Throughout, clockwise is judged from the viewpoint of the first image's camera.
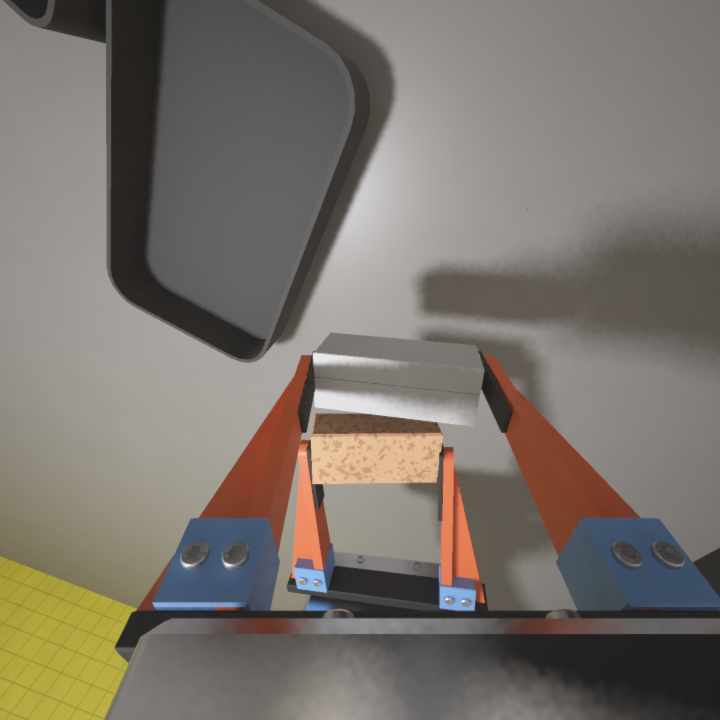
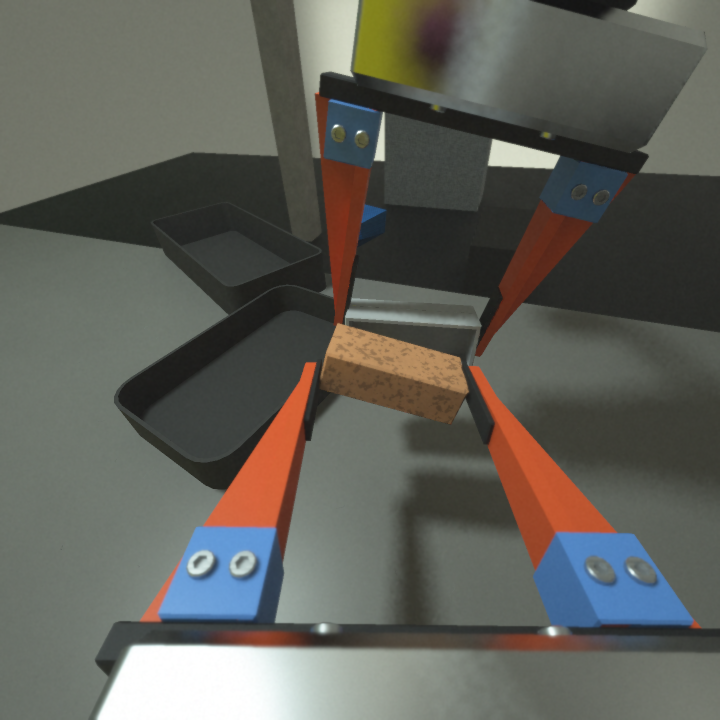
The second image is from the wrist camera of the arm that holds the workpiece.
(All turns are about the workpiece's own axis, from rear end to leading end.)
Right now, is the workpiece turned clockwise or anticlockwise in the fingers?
Anticlockwise
